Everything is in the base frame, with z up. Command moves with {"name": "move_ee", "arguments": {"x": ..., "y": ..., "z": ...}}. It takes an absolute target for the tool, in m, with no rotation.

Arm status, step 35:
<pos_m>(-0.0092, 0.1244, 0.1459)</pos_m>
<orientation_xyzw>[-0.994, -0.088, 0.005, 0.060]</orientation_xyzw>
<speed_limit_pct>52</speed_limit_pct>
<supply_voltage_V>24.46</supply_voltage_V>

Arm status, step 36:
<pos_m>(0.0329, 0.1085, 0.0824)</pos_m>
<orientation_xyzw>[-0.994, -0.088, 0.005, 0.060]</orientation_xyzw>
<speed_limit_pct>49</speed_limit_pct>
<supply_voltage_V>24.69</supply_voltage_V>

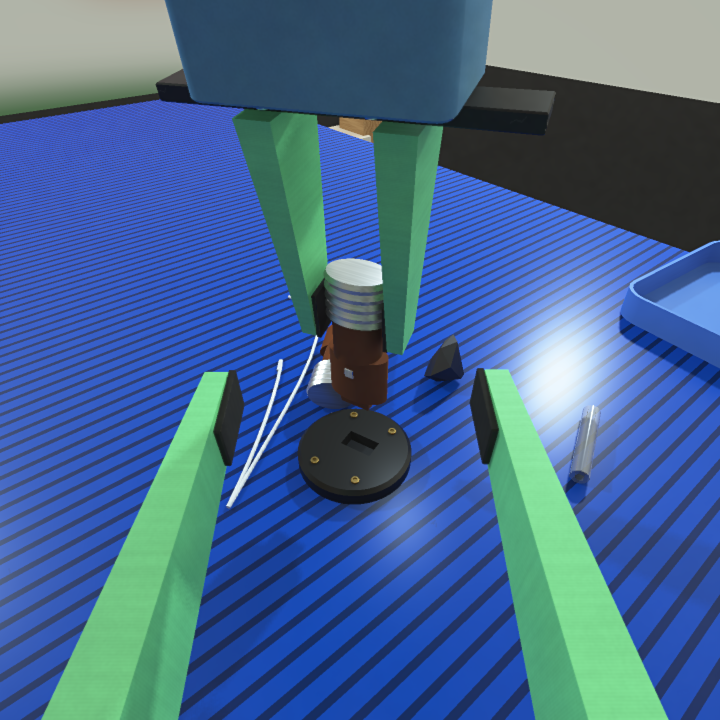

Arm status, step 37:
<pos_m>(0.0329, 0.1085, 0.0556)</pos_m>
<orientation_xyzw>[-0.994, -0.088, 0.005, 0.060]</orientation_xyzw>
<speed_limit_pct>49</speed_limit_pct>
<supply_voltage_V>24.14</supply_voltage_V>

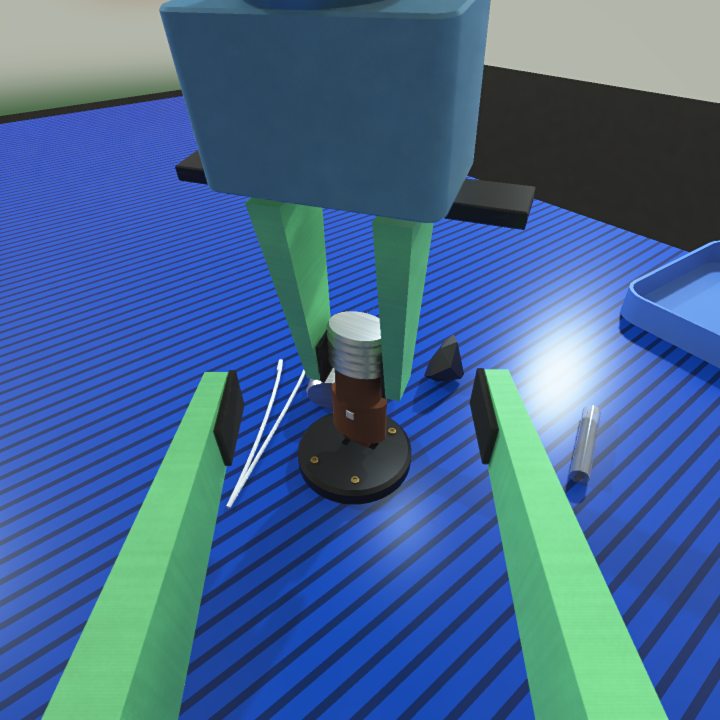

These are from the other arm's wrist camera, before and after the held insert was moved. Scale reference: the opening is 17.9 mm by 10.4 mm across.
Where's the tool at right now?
(0.0329, 0.1085, 0.0556)
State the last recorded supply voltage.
24.14 V
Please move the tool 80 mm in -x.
{"name": "move_ee", "arguments": {"x": -0.0471, "y": 0.1085, "z": 0.0556}}
